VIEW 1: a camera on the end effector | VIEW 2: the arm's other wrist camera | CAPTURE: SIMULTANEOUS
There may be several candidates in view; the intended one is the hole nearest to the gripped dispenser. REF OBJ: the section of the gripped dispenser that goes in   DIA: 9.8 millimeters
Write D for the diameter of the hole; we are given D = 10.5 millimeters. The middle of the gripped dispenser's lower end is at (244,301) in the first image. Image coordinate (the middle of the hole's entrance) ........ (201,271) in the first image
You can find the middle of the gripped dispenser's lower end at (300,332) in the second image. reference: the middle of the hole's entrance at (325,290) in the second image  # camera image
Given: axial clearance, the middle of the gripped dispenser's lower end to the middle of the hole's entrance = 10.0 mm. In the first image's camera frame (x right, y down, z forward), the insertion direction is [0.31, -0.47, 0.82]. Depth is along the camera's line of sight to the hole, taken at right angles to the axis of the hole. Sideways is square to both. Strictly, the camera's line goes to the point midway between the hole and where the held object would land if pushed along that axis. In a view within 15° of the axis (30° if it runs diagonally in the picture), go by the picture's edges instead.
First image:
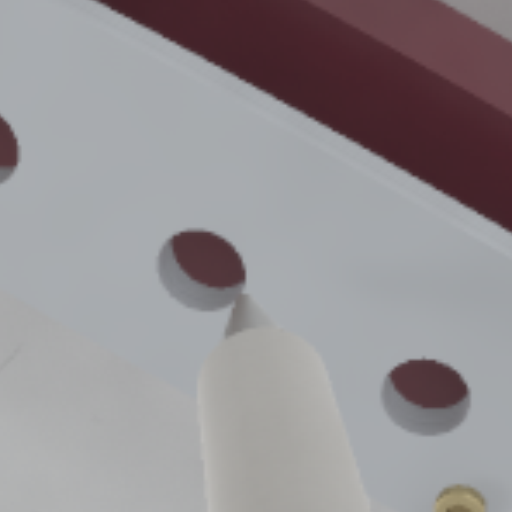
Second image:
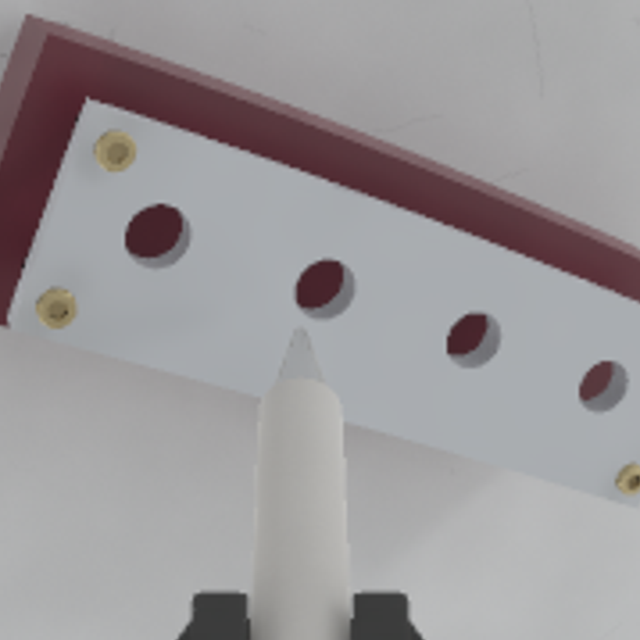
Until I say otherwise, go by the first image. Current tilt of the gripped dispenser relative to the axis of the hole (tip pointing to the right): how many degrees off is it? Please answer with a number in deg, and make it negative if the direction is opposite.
-12
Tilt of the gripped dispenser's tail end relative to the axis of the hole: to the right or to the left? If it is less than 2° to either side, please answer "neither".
Right
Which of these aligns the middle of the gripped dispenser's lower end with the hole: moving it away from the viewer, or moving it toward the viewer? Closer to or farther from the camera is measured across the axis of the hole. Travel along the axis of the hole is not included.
Away
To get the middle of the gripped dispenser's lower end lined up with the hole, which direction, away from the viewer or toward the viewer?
Away
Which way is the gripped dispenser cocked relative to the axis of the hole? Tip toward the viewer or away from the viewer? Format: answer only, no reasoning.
Away
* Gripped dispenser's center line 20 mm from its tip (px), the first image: (260,378)
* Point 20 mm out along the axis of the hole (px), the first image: (147,360)
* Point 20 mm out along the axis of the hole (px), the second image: (369,332)
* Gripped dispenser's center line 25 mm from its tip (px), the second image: (300,423)
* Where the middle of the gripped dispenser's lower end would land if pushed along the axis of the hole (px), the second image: (281,310)
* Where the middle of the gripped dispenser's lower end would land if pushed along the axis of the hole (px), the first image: (266,259)
